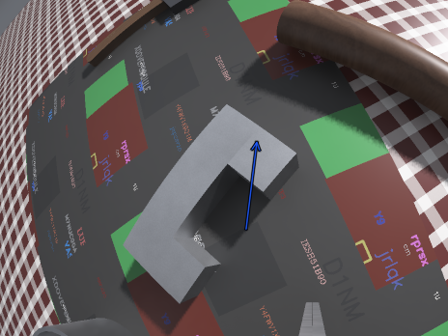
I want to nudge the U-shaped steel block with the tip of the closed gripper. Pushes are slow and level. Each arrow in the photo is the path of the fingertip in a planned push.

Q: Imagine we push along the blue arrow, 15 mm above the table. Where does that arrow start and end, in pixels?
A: From (246, 229) to (256, 142)

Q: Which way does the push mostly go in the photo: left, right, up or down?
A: up

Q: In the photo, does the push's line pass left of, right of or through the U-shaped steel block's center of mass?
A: Right of it

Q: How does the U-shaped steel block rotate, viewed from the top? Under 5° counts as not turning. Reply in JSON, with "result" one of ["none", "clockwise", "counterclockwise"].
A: {"result": "counterclockwise"}
